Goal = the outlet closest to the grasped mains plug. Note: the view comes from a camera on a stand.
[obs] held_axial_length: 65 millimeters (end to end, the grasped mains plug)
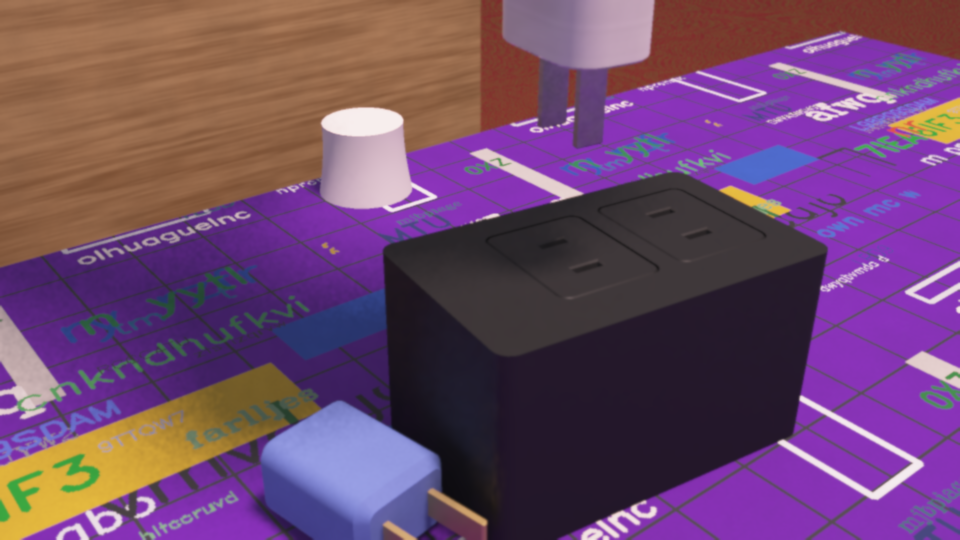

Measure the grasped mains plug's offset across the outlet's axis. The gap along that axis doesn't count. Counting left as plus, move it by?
-1.4 mm
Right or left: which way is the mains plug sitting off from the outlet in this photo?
left
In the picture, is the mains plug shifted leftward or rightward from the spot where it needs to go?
It's shifted leftward.
